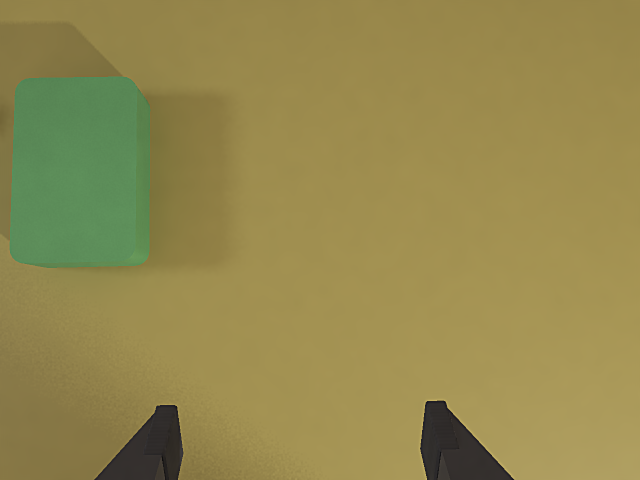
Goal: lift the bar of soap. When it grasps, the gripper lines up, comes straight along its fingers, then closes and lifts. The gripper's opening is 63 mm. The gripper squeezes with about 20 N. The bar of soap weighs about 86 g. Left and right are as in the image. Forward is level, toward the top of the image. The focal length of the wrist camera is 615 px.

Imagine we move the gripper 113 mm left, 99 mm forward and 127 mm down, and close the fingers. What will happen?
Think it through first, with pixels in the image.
Open fingertips: (1, 168) and (134, 167)
Their height above the table: -1 mm
Way in: a finger hits the bar of soap at (127, 215).
Answer: A finger hits the bar of soap on the way in.

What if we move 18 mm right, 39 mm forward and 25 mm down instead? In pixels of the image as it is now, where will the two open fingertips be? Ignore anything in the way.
(258, 283) and (460, 281)

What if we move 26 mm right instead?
(281, 428) and (520, 424)

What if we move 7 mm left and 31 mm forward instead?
(159, 310) and (395, 307)

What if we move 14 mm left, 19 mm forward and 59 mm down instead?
(175, 345) and (350, 342)

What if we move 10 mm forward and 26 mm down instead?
(198, 380) and (404, 377)

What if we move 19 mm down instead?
(193, 417) and (409, 413)

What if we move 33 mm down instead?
(201, 410) and (401, 406)
